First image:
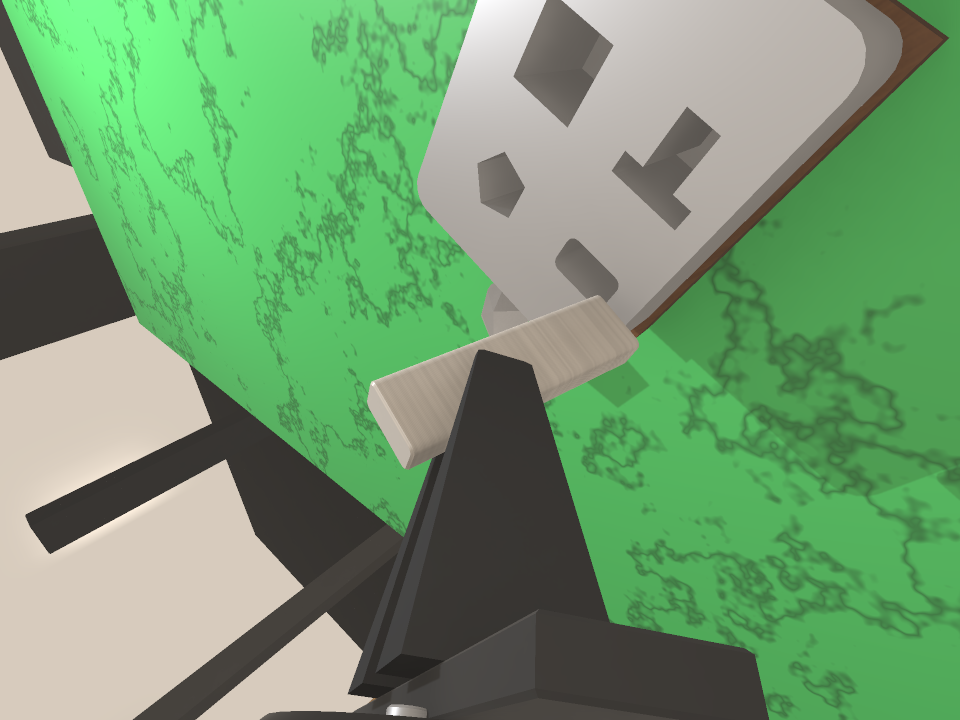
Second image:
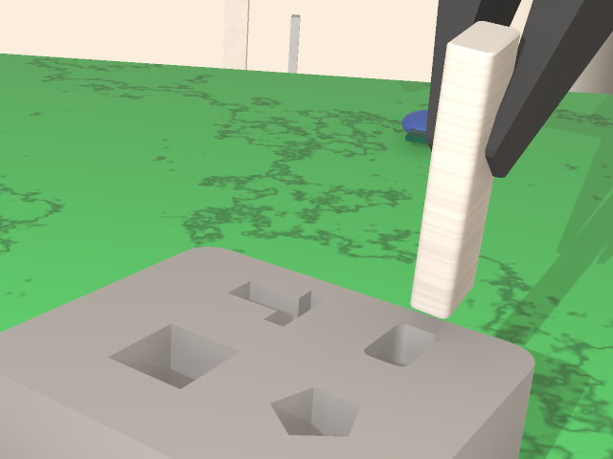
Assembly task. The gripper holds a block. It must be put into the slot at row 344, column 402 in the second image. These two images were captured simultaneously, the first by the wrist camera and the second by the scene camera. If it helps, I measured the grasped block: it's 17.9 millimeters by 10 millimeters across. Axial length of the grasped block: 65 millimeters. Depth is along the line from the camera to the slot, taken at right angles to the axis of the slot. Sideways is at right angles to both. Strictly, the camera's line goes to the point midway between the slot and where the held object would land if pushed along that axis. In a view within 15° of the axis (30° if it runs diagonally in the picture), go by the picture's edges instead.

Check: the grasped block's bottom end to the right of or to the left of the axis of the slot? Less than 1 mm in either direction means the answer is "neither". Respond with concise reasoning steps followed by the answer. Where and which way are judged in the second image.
Tip at (442, 296), slot at (402, 344)
Gap along the axis ≈ 6.9 mm
Pushed straight in, it lands at (438, 321)
Its miss has a component of 33.2 px right
Scale that way ≈ 4.27 px/mm
Offset = 33.2 / 4.27 = 7.8 mm
Answer: Right
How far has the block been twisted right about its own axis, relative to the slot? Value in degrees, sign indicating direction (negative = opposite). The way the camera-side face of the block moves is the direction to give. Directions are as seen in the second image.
3
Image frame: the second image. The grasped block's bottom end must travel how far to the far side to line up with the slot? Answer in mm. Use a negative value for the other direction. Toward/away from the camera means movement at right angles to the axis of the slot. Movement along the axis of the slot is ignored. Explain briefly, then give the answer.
The second image: tip at (442, 296), slot at (402, 344)
The first image: tip at (611, 328), slot at (585, 273)
Let g be the gap along the axis, d the offset away from the second image's camera, and s the offset to the right in the second image
s ≈ 7.8 mm
In the second image it looks 12.7 mm out along the axis: 0.88 g + 0.47 d - 0.01 s = 12.7
In the first image it looks 1.0 mm out along the axis: 0.61 g - 0.54 d + 0.58 s = 1.0
Solving: g = 6.9 mm, d = 14.3 mm
Answer: -14.3
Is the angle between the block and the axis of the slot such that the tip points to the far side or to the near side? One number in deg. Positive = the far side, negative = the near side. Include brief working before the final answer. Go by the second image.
If it were straight, the block would be seen about 65° from end-on
It's seen about 54° from end-on
Its tail end leans 65 - 54 = 11° to the near side, so its tip points to the far side
Answer: 11
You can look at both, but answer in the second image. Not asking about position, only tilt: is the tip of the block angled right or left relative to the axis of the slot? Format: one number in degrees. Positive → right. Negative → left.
-1
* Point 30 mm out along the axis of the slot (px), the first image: (516, 312)
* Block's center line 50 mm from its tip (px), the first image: (452, 398)
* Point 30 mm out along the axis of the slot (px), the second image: (416, 222)
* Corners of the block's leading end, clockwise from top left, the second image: (439, 273), (472, 285), (445, 320), (410, 307)
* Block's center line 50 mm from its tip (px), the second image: (473, 106)
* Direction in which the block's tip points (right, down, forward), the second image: [-0.05, 0.84, 0.54]
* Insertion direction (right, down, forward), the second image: [-0.06, 0.93, 0.36]
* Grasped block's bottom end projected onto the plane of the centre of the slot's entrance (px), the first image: (624, 319)
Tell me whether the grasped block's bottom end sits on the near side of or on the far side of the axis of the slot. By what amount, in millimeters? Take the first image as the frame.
Near side, 2.6 mm
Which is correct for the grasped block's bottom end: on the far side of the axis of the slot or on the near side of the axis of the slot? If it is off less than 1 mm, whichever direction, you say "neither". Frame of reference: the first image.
Near side
